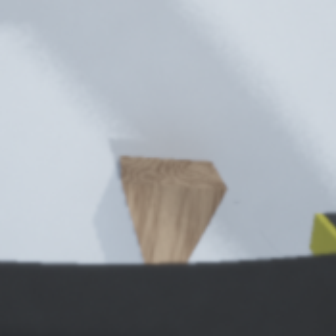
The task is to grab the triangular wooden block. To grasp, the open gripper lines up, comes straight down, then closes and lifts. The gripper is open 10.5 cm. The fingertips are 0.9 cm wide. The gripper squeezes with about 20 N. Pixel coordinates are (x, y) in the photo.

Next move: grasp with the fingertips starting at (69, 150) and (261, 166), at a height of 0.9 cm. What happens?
It's held firmly, and lifts cleanly.
